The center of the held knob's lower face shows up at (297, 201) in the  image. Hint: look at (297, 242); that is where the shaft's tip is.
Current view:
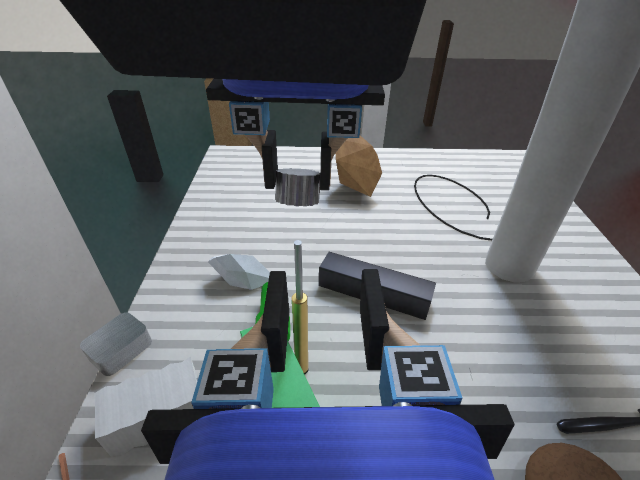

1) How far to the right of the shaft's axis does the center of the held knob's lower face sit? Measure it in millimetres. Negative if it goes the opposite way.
0.3
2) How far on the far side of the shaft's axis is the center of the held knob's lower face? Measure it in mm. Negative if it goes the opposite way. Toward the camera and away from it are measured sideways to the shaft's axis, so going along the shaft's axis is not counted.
2.9
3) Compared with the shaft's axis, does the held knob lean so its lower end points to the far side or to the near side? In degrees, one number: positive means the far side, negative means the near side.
-21
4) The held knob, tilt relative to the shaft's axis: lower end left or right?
left
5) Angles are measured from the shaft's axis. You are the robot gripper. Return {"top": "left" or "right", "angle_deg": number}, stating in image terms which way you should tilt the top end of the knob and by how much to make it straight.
{"top": "left", "angle_deg": 5}
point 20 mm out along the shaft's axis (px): (297, 218)
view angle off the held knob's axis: 77°
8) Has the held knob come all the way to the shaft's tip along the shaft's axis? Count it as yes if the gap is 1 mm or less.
no
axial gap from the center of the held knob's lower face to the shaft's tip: 30.8 mm
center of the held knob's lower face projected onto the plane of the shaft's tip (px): (298, 239)
